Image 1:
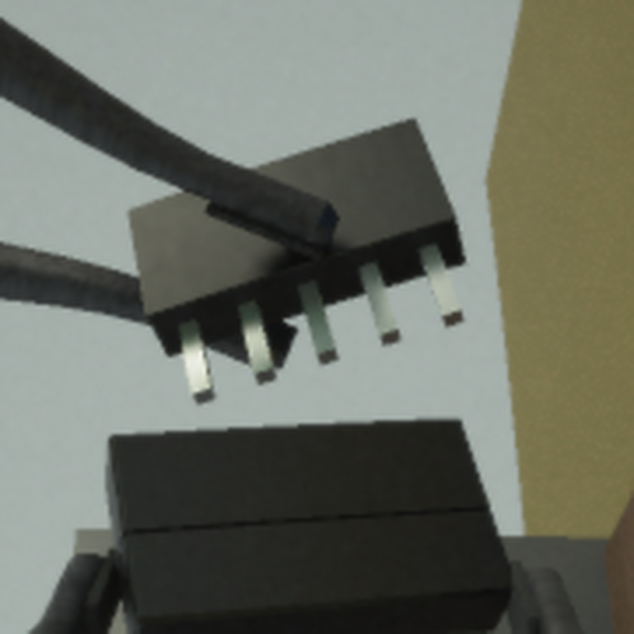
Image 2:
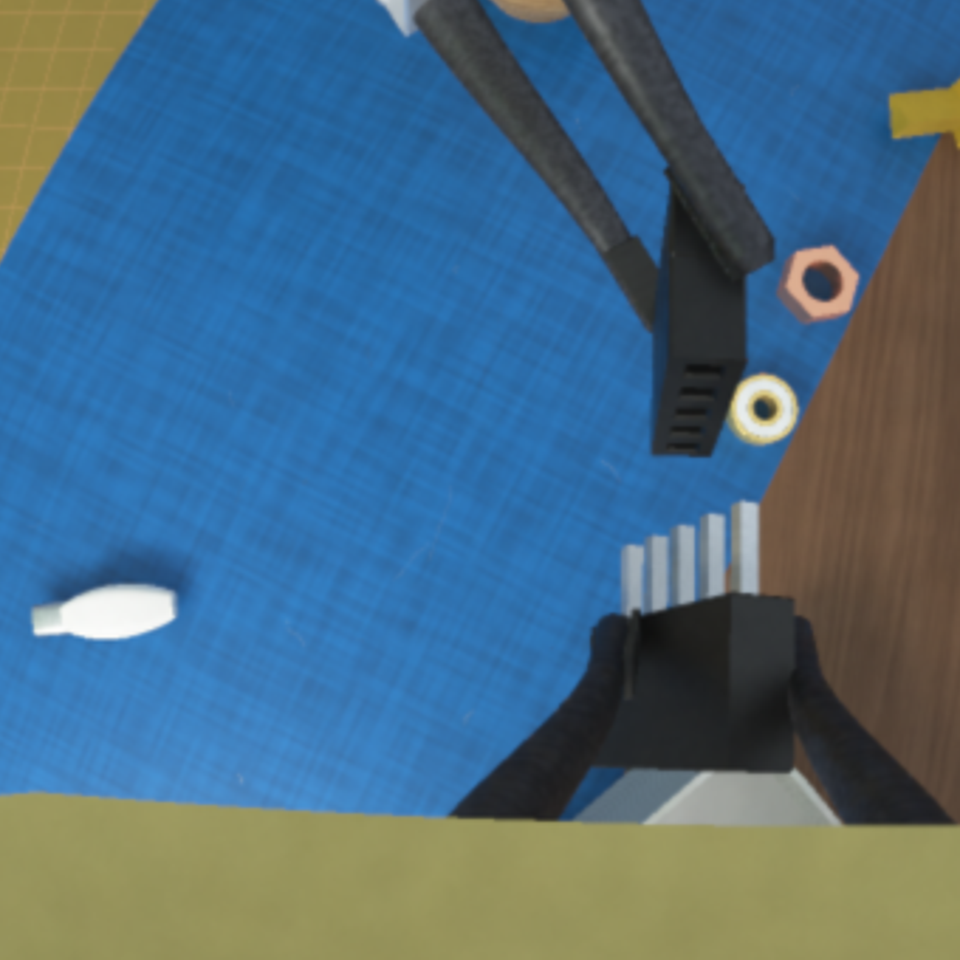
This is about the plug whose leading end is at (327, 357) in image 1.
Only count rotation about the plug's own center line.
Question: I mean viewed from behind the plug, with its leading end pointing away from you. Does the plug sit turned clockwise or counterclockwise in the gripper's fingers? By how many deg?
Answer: clockwise, 29 degrees
